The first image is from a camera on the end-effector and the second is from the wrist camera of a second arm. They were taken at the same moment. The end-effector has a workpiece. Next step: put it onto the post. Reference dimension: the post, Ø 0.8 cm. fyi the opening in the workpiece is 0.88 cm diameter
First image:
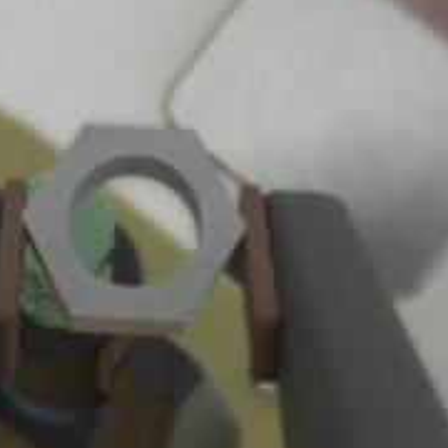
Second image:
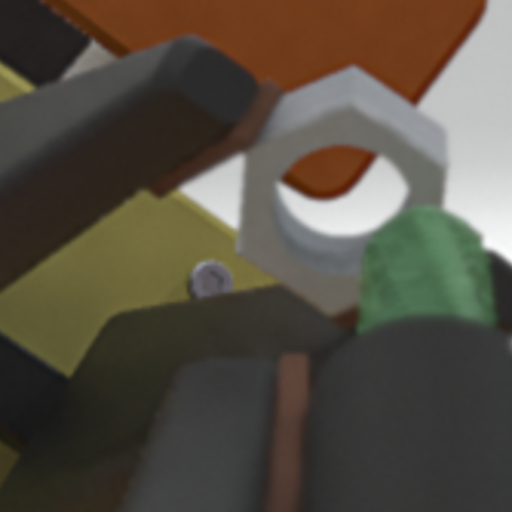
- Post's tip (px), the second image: (424, 263)
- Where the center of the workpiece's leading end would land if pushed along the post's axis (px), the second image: (340, 240)
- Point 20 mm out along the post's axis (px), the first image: (57, 161)
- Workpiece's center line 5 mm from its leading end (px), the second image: (343, 182)
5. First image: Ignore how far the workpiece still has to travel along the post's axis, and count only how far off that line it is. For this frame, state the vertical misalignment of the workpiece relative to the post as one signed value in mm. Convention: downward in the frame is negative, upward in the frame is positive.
-2.0 mm
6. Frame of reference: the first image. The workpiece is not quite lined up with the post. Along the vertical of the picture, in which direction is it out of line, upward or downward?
Downward
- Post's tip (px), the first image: (59, 225)
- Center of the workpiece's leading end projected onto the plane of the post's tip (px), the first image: (129, 253)
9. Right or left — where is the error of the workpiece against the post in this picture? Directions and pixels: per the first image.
Right
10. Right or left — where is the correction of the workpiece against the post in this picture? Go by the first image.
Left
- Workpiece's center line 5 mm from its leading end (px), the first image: (133, 225)
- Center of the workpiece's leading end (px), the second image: (341, 210)
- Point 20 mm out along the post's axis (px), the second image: (420, 151)
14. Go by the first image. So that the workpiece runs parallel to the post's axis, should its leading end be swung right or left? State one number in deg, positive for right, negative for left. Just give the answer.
0.0
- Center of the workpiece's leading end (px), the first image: (131, 240)
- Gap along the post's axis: 5.0 mm
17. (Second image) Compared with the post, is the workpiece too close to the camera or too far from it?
Too close
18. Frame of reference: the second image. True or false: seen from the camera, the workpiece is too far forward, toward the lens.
True
